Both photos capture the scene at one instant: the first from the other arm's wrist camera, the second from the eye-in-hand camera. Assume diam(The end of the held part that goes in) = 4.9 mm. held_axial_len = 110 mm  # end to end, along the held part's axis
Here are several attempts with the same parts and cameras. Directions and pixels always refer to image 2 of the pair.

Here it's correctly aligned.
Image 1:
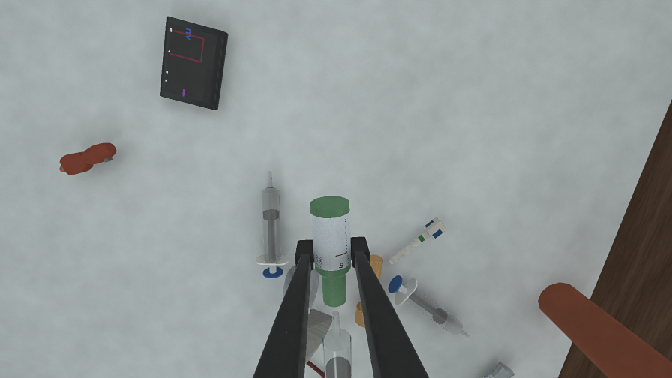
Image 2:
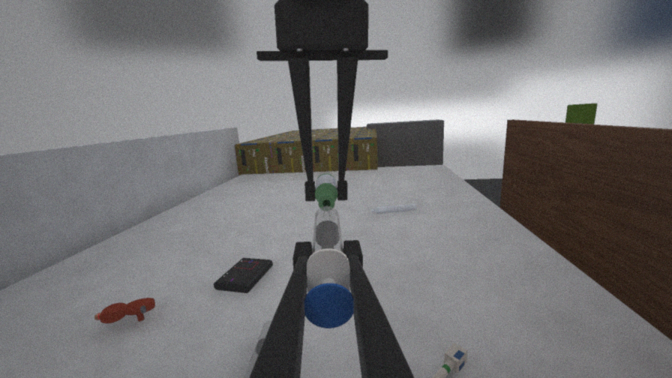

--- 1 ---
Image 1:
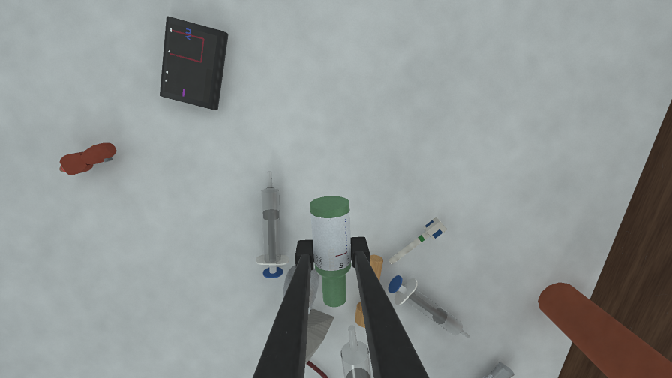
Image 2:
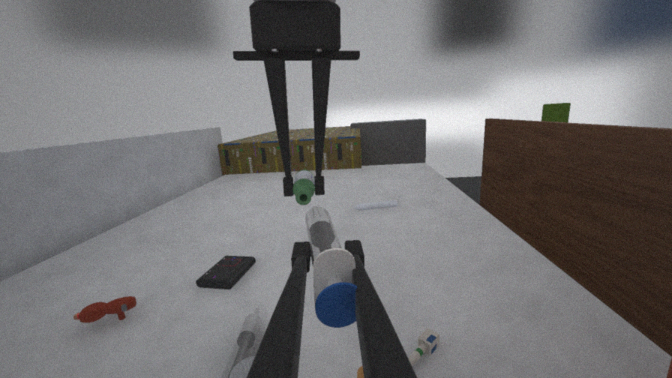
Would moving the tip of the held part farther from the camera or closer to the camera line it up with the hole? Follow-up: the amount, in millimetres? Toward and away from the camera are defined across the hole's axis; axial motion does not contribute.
1 mm closer
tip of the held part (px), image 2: (314, 208)
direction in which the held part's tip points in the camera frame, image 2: [-0.16, -0.30, 0.94]

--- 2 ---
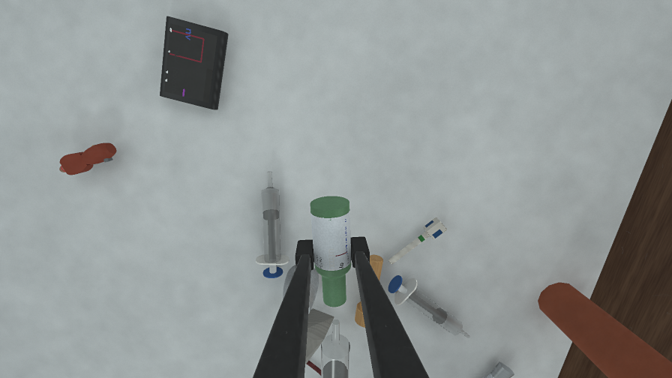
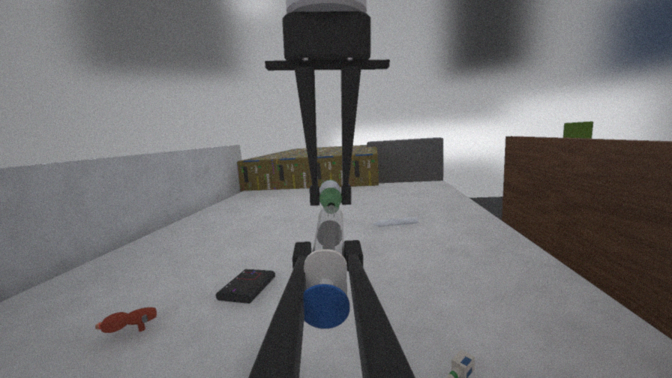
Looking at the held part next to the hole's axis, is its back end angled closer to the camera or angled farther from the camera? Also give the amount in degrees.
4 degrees farther
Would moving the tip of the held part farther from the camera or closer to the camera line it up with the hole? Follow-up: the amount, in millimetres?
3 mm farther
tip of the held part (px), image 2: (331, 207)
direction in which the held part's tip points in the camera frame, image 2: [0.01, -0.31, 0.95]

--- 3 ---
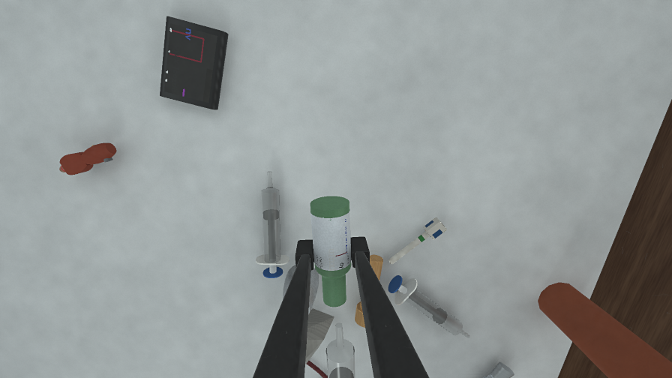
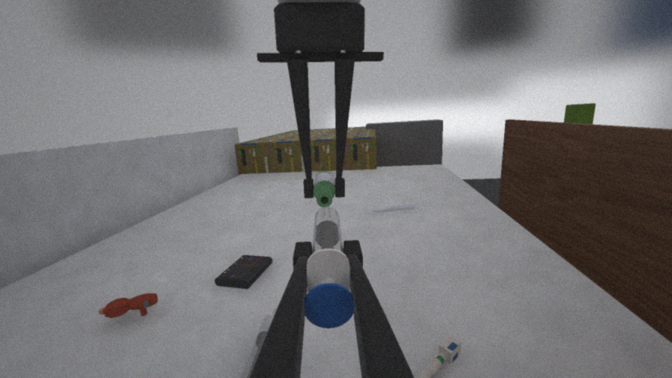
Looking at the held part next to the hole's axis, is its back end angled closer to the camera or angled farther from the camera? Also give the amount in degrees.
0 degrees
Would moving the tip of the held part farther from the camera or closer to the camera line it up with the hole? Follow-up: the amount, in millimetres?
0 mm
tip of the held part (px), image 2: (326, 208)
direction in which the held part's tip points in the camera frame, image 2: [-0.04, -0.30, 0.95]

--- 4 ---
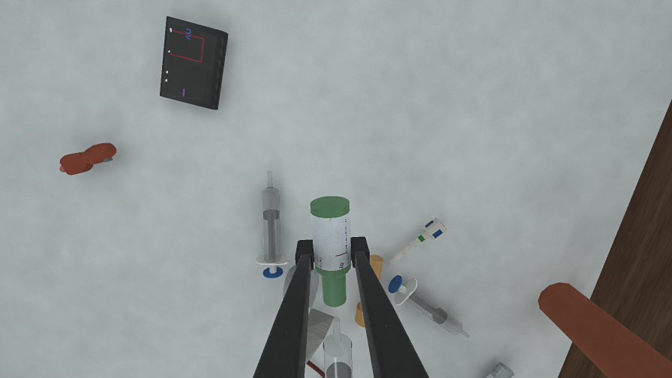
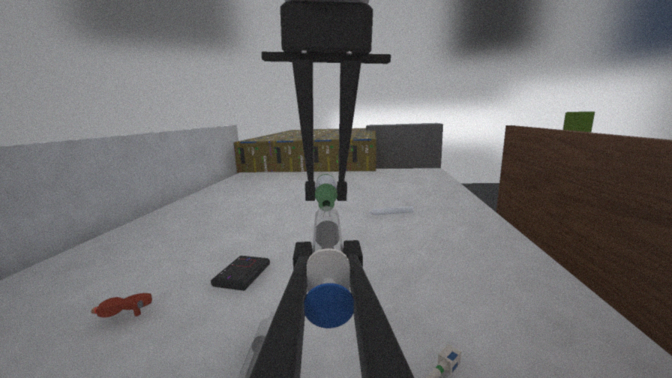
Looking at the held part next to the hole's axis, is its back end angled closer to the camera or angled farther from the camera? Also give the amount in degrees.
0 degrees
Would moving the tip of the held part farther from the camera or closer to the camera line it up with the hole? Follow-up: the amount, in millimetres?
1 mm farther
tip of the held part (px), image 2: (326, 208)
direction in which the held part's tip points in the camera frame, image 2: [-0.04, -0.30, 0.95]

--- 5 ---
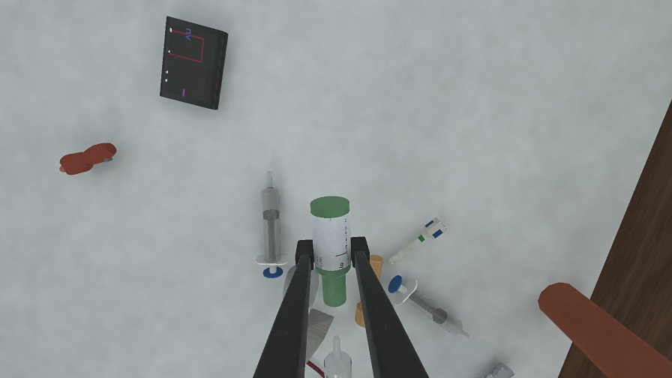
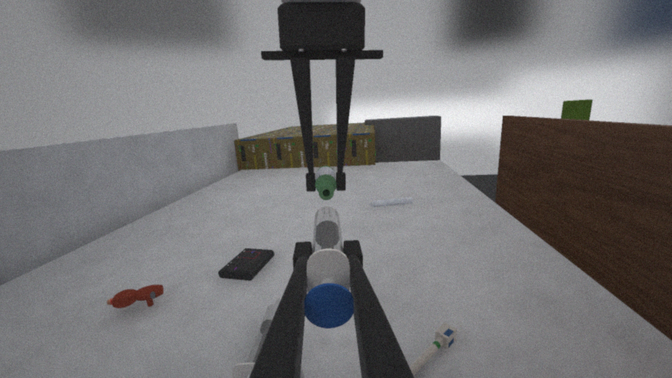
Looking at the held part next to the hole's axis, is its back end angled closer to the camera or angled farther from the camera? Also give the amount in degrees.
1 degree closer
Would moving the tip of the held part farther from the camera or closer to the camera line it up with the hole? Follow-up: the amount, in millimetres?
2 mm closer
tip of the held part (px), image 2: (326, 208)
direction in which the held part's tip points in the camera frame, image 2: [-0.04, -0.30, 0.95]
